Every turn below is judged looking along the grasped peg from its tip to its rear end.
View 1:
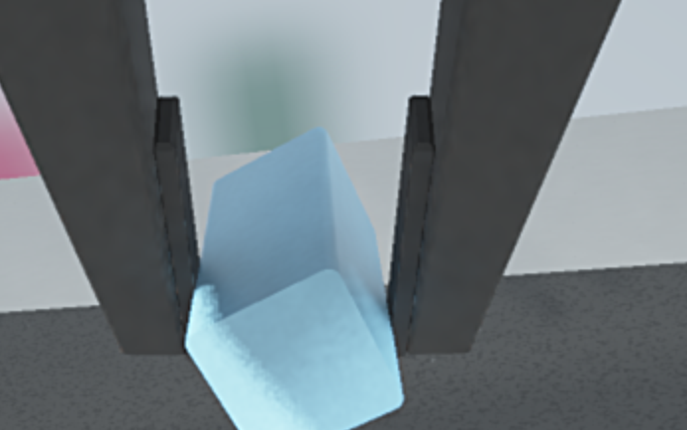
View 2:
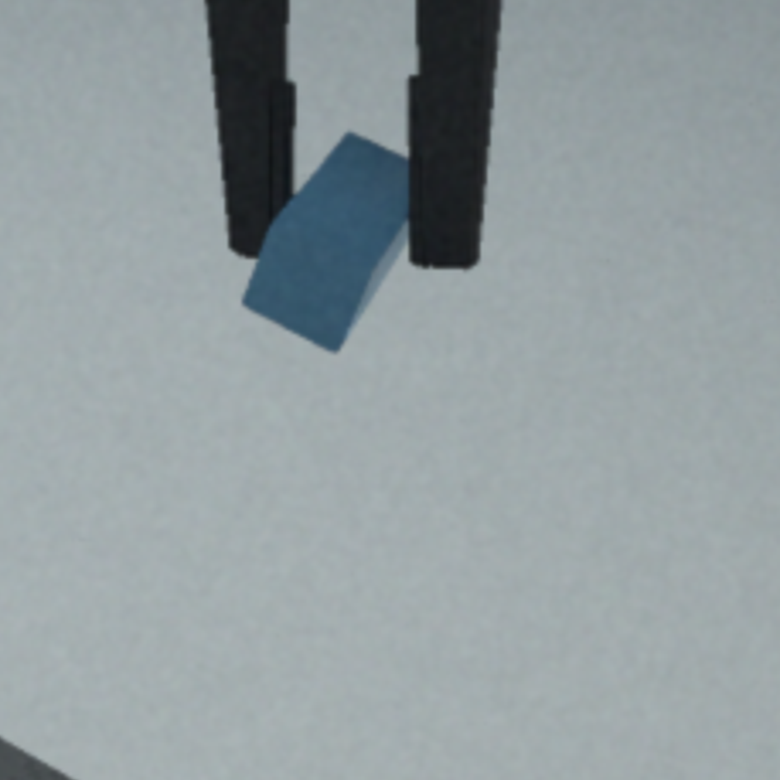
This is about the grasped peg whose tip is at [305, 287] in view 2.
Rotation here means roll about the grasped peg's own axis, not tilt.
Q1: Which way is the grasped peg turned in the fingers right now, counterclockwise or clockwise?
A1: clockwise
